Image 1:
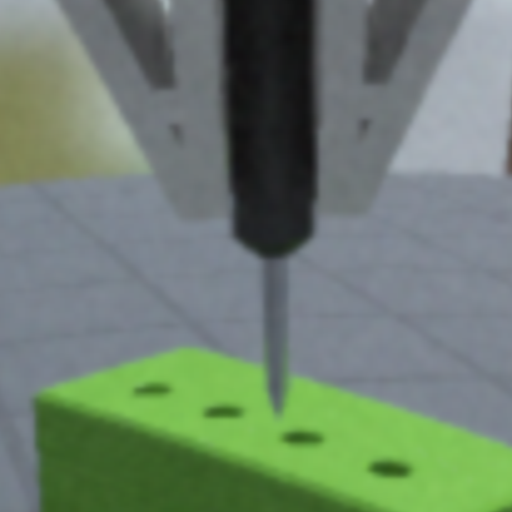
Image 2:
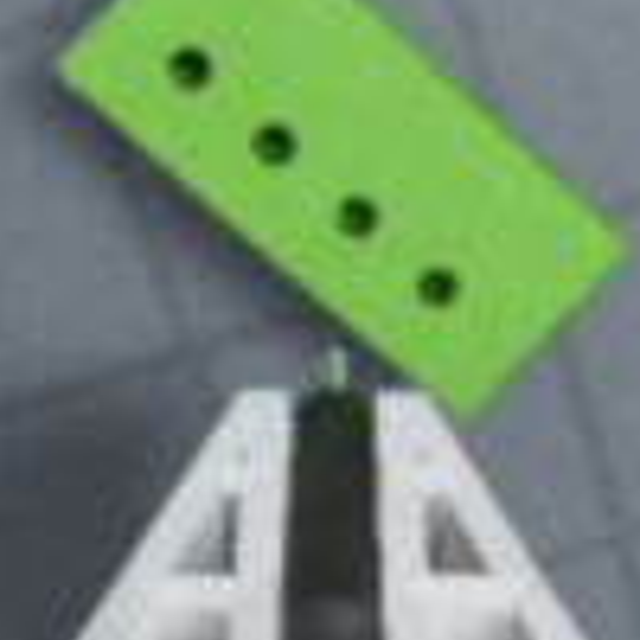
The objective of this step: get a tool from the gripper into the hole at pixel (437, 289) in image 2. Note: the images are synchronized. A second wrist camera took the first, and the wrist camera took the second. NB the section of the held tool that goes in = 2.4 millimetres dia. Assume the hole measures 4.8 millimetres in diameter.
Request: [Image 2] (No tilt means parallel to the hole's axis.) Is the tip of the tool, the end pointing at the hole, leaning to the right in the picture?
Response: Yes
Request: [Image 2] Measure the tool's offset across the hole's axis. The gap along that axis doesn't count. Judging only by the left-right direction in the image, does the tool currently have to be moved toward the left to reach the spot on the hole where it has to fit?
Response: No
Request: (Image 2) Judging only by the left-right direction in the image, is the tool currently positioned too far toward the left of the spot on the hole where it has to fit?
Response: Yes
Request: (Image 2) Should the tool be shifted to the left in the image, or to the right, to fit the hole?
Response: It should be shifted to the right.
